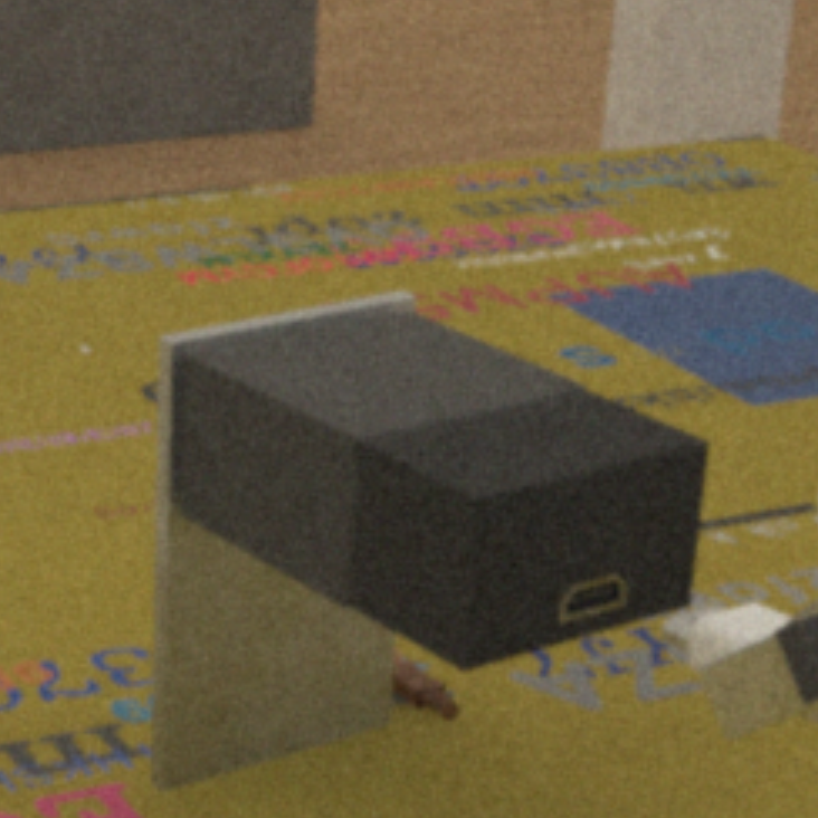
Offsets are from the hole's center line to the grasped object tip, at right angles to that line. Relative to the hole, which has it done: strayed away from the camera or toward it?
toward
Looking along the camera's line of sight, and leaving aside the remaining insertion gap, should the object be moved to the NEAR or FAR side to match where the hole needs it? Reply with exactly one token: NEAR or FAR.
FAR
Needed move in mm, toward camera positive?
-2 mm
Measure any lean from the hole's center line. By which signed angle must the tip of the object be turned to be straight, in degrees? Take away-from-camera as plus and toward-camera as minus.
-6°
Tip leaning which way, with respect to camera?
Away from the camera.
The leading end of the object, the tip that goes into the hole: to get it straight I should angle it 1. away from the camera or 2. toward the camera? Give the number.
2
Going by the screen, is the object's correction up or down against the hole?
The correction is down on the screen.
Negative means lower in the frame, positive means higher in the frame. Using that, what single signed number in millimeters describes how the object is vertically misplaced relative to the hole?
+4 mm
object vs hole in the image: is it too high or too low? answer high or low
high
